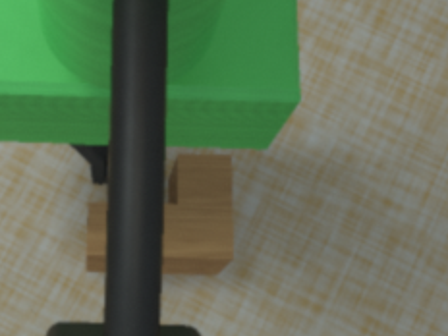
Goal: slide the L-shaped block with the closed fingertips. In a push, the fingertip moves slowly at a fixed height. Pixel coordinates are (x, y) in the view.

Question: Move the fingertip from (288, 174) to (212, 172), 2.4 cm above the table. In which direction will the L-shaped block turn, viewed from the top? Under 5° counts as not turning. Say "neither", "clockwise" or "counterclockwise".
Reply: counterclockwise
